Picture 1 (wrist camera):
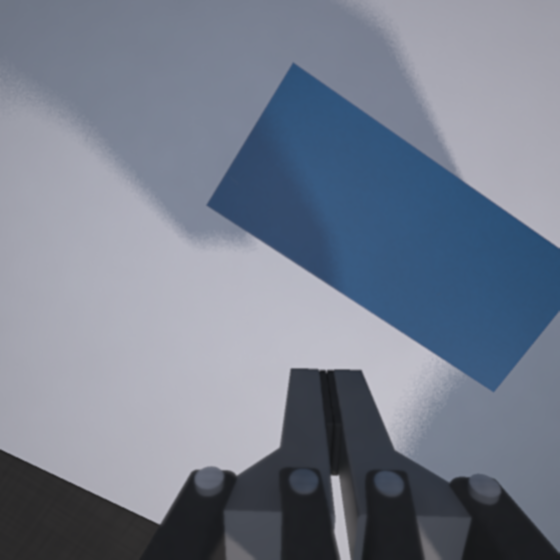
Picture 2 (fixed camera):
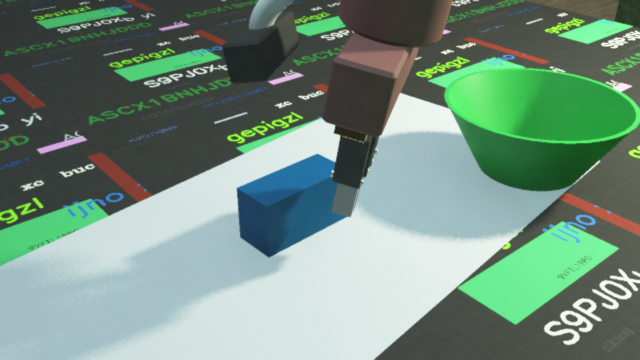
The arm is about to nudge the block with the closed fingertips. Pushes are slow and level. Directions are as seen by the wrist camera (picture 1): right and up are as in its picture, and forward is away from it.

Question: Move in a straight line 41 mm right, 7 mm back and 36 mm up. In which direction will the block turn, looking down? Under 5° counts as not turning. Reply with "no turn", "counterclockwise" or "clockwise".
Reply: counterclockwise

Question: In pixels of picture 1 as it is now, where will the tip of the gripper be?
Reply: [504, 245]

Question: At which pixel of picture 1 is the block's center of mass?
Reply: [379, 231]
